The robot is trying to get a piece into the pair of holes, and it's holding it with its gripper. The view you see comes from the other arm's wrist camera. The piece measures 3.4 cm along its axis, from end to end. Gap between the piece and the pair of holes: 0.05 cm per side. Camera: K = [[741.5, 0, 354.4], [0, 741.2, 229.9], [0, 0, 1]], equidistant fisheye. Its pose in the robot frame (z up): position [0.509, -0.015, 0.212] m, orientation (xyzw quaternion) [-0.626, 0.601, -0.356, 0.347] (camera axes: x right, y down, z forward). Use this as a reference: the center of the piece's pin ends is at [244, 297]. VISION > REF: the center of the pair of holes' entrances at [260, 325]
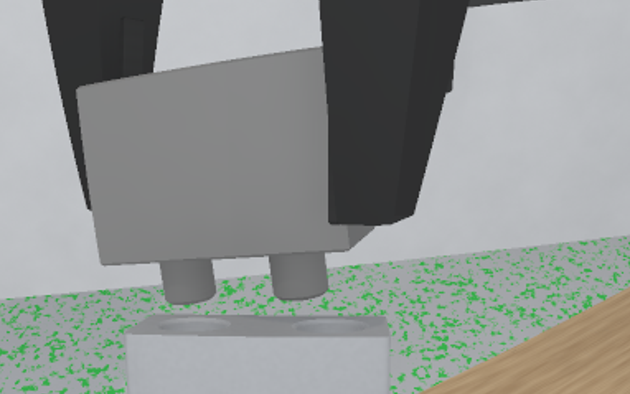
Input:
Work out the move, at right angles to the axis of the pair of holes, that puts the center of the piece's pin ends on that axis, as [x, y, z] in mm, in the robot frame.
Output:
[-13.1, -4.4, 6.9]
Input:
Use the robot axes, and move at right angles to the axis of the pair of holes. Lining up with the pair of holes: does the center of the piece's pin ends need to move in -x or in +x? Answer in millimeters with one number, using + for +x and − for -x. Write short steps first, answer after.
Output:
Move right ≈ 2.1 mm, along [0.15, -0.99, -0.04]
Move away from the camera ≈ -15.3 mm, along [0.88, 0.15, -0.45]
x: 2.1 × 0.15 + -15.3 × 0.88 = -13.1 mm
Final answer: -13.1
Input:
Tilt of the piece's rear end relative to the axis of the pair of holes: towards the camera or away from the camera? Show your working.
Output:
If it were straight, the piece would be seen about 81° from end-on
It's seen about 77° from end-on
Its rear end leans 81 - 77 = 4° towards the camera, so its leading end points away from the camera
Final answer: Towards
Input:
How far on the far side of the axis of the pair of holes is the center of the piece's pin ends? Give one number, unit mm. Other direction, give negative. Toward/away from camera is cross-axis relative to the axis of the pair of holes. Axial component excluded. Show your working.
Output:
Leading end at [244, 297], pair of holes at [260, 325]
Gap along the axis ≈ 1.4 mm
Pushed straight in, it lands at [245, 306]
Its miss has a component of 19.0 px away from the camera
Scale that way ≈ 1.24 px/mm
Offset = 19.0 / 1.24 = 15.3 mm
Final answer: 15.3
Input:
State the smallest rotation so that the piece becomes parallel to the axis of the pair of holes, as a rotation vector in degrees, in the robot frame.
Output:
[5, 6, -3]
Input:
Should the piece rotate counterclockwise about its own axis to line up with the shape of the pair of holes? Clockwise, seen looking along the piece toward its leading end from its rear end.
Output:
Yes
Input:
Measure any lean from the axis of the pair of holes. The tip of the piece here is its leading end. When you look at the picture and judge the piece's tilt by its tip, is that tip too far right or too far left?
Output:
The tip is too far right.
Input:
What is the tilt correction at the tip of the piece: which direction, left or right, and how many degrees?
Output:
Left, 7°
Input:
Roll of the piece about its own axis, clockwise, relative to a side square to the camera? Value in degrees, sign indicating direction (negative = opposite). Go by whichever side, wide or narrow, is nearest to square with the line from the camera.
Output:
24
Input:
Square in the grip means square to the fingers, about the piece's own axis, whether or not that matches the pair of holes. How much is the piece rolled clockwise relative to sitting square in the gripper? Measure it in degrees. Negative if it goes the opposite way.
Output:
-21
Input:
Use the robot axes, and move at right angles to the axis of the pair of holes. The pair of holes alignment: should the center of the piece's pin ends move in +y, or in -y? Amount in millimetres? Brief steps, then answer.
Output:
Move right ≈ 2.1 mm, along [0.15, -0.99, -0.04]
Move away from the camera ≈ -15.3 mm, along [0.88, 0.15, -0.45]
y: 2.1 × -0.99 + -15.3 × 0.15 = -4.4 mm
Final answer: -y, 4.4 mm
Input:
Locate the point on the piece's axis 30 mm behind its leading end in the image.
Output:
[218, 94]
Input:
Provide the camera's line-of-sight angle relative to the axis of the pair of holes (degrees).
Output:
79 degrees
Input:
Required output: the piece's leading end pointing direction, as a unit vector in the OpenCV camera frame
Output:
[0.11, 0.98, 0.16]
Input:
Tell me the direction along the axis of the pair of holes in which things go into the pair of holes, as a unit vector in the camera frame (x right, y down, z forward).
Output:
[0.00, 1.00, 0.06]
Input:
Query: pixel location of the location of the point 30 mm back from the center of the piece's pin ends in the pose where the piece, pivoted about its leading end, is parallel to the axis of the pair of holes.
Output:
[244, 94]
